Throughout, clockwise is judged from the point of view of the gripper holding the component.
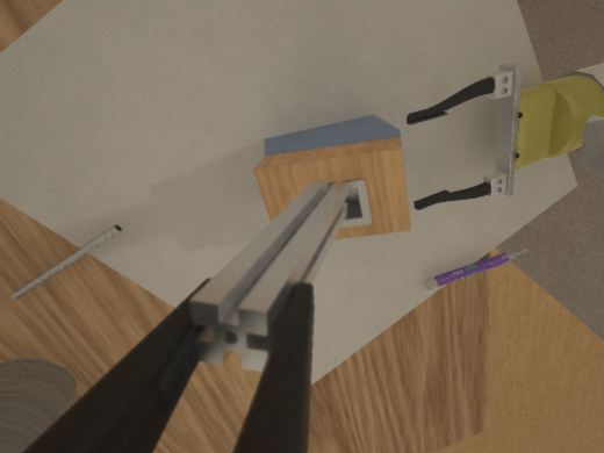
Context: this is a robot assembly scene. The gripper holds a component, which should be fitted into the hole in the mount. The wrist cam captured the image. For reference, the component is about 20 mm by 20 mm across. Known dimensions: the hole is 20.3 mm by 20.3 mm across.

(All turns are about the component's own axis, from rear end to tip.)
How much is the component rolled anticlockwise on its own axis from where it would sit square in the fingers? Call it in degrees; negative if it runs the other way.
-3.4
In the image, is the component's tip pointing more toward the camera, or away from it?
Away
